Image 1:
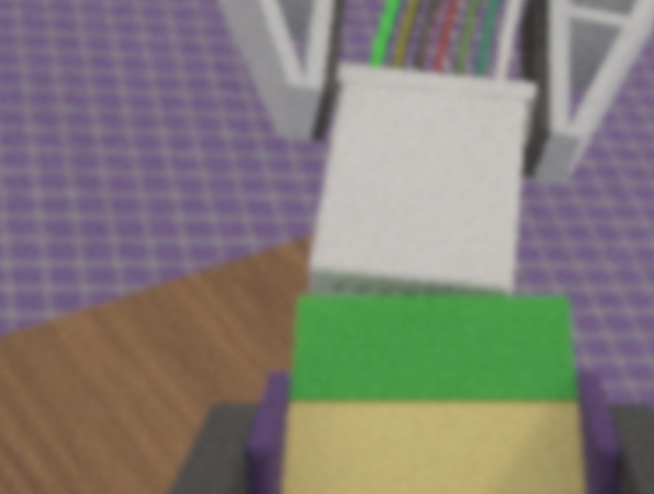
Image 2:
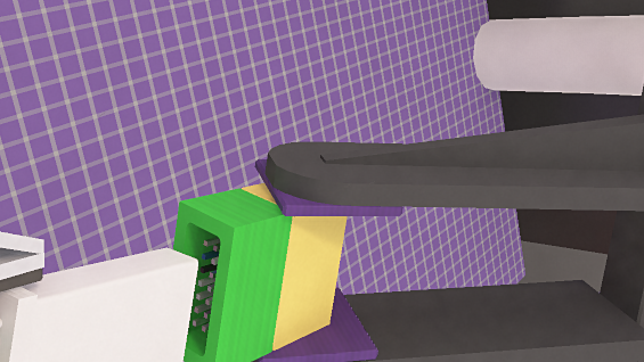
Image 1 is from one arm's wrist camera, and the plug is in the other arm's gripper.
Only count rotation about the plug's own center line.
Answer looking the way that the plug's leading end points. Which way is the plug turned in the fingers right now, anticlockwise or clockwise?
Clockwise

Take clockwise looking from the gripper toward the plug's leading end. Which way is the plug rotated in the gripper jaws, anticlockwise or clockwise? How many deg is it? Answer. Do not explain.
Clockwise, 9 degrees

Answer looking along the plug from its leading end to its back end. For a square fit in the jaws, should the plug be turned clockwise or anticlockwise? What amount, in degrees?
Clockwise, 9 degrees

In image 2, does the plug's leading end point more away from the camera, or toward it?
Away

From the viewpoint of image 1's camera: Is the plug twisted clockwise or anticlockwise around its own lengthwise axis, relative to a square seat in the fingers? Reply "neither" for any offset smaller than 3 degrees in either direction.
Anticlockwise
